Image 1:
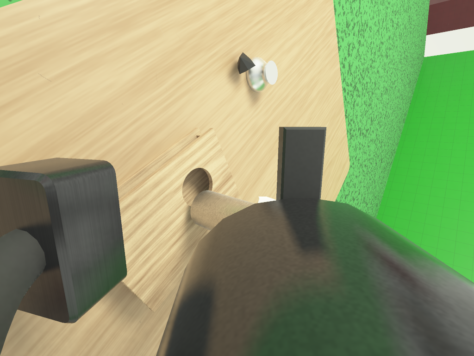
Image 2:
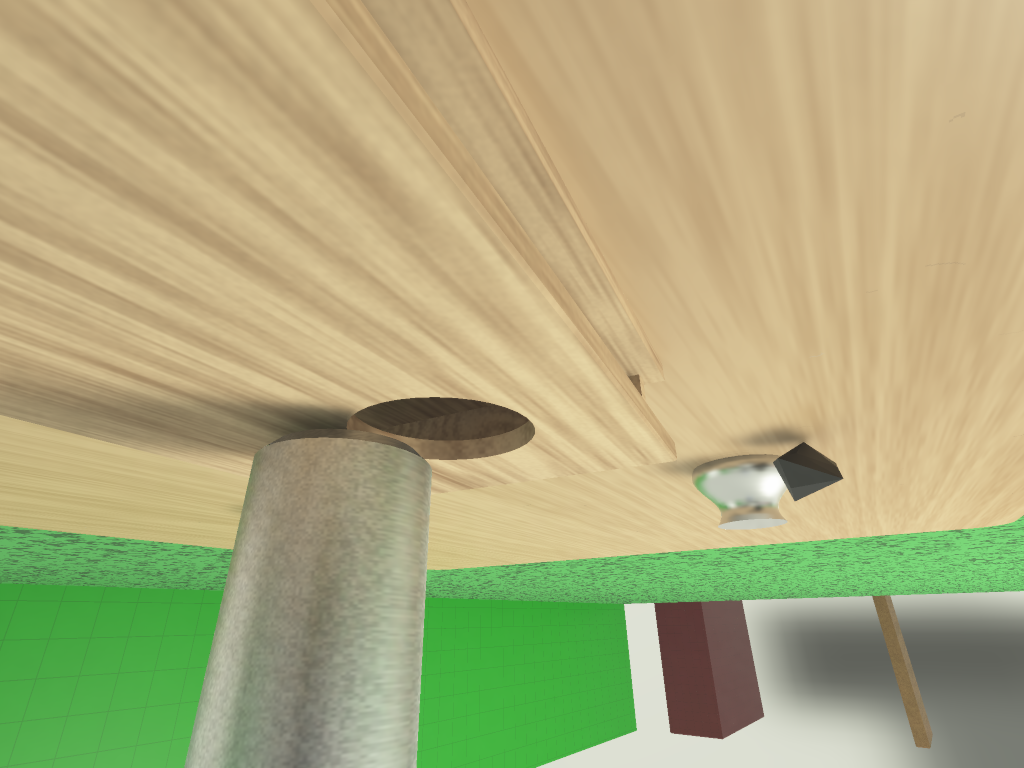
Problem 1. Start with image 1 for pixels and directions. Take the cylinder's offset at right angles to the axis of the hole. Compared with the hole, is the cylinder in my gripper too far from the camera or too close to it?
It's too far from the camera.

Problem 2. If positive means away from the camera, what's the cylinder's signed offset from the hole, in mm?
+7.1 mm

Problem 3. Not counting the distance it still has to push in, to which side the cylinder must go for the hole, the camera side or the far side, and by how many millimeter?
To the camera side, 7.1 mm.

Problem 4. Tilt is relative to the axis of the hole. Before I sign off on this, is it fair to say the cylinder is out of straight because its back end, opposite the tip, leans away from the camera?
No

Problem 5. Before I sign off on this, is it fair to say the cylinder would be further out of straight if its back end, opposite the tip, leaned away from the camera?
No

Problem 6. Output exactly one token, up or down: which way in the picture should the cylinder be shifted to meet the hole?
up

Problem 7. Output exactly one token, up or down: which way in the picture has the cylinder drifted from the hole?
down
